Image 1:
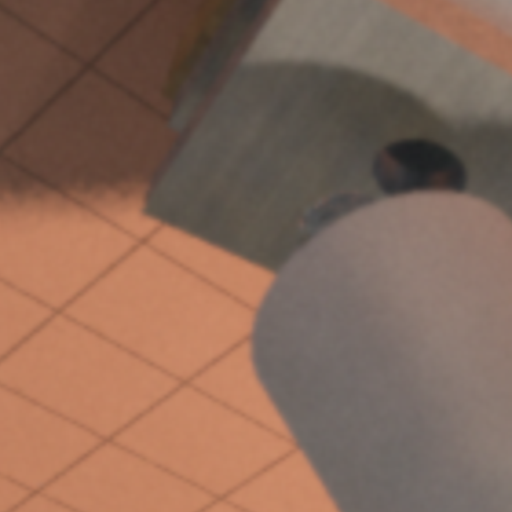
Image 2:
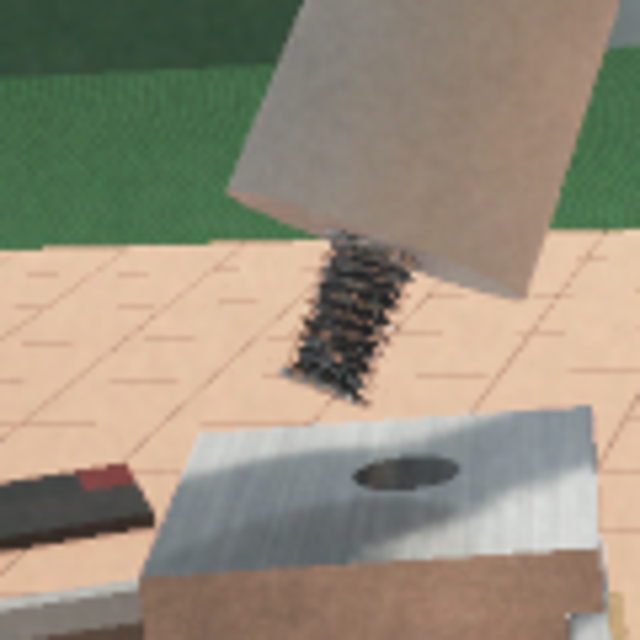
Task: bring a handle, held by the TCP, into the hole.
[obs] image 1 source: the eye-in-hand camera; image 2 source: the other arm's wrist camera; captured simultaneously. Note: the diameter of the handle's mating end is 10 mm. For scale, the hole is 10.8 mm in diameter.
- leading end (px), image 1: [338, 225]
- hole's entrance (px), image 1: [420, 174]
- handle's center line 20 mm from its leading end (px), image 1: [414, 343]
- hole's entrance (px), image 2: [406, 473]
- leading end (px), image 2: [322, 392]
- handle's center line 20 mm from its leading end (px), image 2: [392, 199]
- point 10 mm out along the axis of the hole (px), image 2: [397, 375]
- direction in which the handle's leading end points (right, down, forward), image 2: [-0.34, 0.93, -0.13]
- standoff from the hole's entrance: 9.9 mm
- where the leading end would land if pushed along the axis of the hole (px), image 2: [332, 489]
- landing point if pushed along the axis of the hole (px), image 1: [350, 164]

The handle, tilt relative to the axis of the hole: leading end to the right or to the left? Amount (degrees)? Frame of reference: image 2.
left, 26 degrees

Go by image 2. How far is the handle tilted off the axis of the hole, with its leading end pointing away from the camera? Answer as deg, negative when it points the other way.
-18

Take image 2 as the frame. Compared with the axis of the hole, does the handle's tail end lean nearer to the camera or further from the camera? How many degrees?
further, 18 degrees

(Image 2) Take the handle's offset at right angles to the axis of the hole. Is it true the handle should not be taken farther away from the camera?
No

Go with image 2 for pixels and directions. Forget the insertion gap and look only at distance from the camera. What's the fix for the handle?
Move it away from the camera.

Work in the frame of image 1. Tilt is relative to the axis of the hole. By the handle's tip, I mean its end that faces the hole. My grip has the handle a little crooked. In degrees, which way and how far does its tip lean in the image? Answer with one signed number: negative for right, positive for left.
29°

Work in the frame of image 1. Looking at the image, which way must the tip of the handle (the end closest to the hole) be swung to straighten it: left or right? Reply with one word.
right
